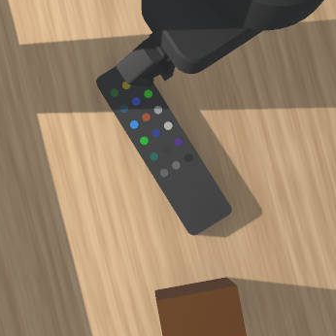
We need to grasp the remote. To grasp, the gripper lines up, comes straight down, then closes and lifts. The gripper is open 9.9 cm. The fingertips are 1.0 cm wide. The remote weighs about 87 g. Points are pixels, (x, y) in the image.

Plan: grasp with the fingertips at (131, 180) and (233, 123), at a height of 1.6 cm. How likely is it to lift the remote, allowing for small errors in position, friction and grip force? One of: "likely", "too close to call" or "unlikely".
too close to call
